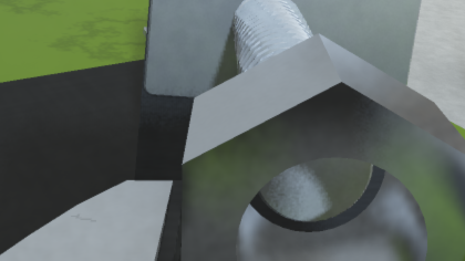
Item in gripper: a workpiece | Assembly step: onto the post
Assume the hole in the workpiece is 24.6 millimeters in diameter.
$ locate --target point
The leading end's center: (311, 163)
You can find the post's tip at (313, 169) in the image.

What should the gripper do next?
Swing the workpiece's tail end 2.0 deg right and 2.7 deg farther from the camera, pivoting on its leading end. Shift the workpiece 0.009 m farther from the camera. Then guide it straight on.
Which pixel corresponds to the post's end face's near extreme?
(297, 118)
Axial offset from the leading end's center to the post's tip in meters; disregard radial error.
0.012 m
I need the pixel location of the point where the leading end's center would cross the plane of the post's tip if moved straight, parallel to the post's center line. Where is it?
(299, 127)
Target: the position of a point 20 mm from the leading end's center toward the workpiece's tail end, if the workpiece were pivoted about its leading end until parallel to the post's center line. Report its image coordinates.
(338, 249)
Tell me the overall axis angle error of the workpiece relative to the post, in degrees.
3.3 deg
